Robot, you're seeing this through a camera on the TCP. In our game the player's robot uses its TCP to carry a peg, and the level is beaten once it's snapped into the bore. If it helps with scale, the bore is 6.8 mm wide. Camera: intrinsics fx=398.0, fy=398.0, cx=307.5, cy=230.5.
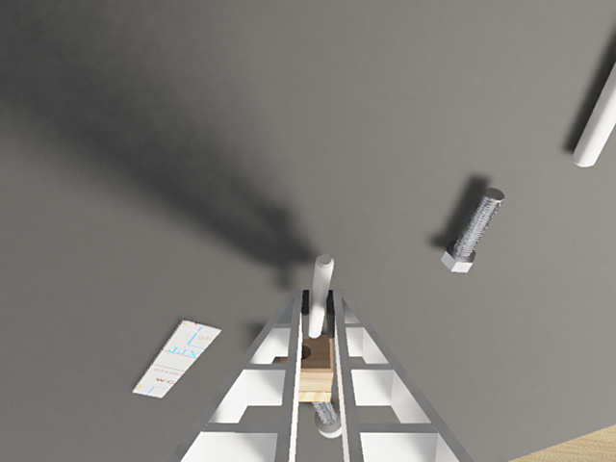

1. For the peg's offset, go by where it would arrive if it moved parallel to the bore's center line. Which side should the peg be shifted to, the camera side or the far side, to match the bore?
The far side, 4.6 mm.
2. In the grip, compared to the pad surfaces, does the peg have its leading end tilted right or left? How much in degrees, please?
5.1° left
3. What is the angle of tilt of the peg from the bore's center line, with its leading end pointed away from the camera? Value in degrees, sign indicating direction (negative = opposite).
0.8
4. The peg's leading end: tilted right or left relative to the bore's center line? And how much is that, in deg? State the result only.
2.7° left
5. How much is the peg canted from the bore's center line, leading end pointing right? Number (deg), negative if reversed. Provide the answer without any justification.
-2.7
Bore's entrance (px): [303, 351]
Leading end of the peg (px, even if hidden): [313, 331]
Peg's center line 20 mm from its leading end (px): [317, 305]
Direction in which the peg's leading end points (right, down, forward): [-0.06, 0.66, 0.75]
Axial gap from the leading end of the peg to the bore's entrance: 27.2 mm
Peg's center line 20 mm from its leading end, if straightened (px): [315, 304]
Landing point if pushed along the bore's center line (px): [311, 361]
